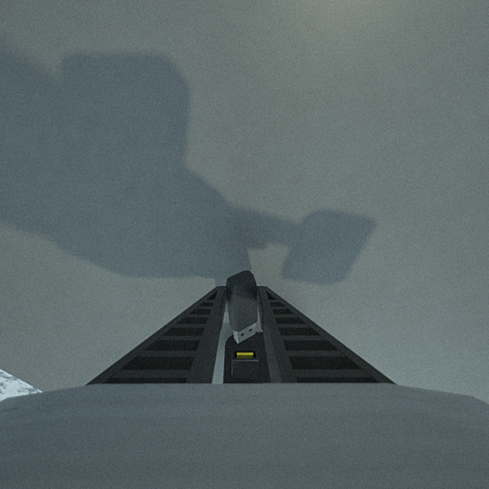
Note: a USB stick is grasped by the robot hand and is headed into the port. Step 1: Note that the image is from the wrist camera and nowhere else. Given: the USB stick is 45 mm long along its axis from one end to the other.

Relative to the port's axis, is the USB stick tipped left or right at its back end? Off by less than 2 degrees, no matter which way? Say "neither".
left

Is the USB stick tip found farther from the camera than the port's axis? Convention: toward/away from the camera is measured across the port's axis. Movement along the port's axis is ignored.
yes

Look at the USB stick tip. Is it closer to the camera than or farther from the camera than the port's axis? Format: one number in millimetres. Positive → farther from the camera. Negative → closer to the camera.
4

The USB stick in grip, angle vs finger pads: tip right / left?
right

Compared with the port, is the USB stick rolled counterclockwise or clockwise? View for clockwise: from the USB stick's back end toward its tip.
counterclockwise

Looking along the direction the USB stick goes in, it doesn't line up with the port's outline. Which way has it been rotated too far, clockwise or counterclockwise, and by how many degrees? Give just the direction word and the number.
counterclockwise 31

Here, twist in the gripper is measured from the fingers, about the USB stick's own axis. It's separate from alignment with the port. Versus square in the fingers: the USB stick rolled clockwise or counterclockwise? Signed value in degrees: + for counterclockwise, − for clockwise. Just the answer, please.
31

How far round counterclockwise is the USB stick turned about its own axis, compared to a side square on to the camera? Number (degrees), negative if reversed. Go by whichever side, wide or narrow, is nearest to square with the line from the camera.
28
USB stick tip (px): (244, 336)
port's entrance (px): (245, 354)
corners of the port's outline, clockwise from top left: (234, 350), (255, 350), (256, 358), (234, 358)
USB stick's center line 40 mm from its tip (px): (241, 285)
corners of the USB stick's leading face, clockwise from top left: (233, 338), (251, 328), (255, 333), (237, 343)
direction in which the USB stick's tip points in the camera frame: [0.05, 0.82, 0.58]
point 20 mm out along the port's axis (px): (245, 332)
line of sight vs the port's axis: 35 degrees
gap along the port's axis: 12 mm
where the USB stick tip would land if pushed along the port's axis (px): (244, 348)
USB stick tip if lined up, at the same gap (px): (245, 341)
